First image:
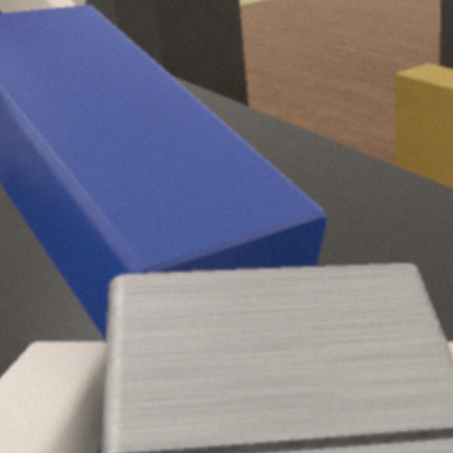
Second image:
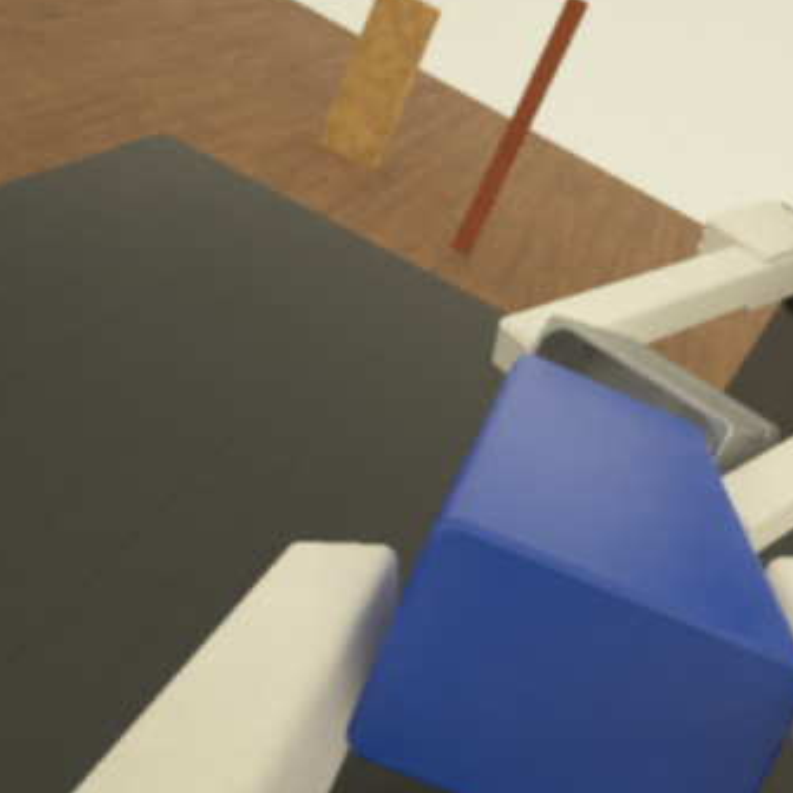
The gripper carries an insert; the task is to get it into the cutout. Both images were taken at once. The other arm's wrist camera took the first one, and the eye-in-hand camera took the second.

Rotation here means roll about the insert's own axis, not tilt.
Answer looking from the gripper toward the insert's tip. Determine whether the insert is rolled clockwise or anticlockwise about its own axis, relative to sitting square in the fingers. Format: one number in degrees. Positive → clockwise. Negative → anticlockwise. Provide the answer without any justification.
+22

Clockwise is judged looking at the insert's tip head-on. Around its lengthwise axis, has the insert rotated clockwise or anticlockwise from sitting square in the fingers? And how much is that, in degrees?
anticlockwise, 22 degrees

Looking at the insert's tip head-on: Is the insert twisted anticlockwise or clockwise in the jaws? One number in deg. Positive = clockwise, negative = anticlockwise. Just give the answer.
-22
